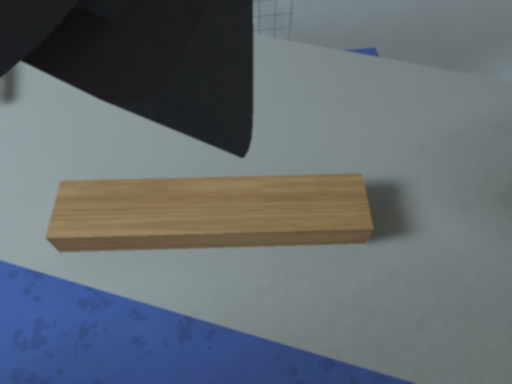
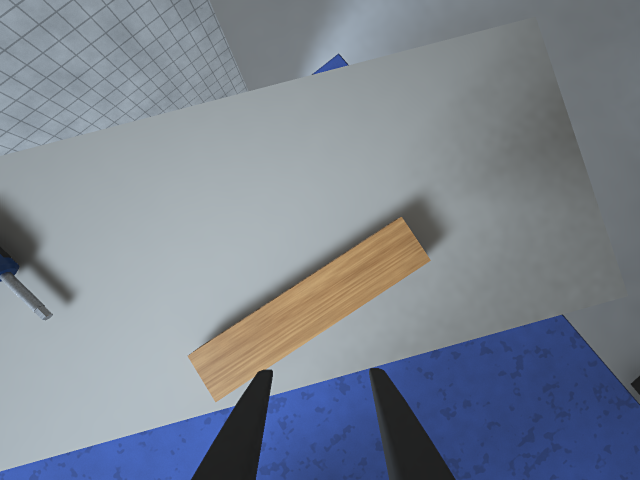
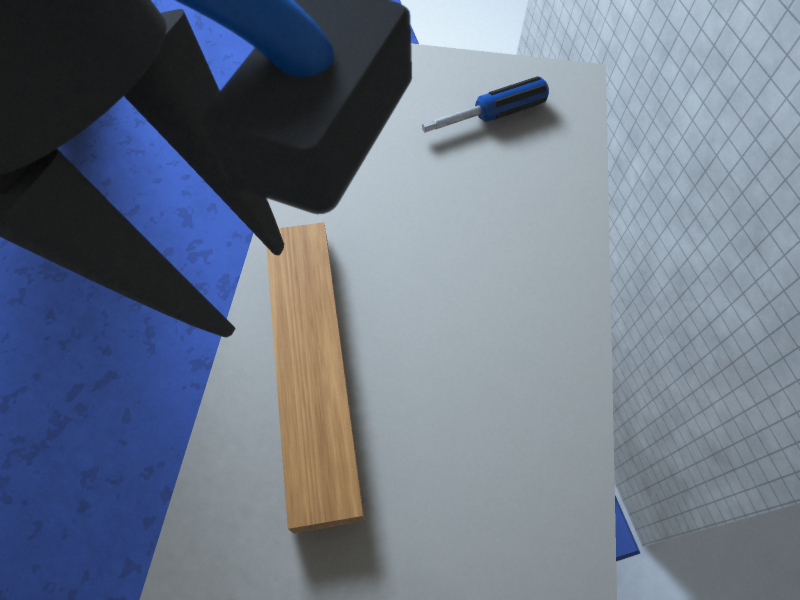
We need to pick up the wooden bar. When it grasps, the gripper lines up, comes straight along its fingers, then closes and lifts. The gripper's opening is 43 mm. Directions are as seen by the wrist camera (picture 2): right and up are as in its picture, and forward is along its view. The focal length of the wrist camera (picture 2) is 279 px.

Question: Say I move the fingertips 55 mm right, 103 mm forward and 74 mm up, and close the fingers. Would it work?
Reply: No.
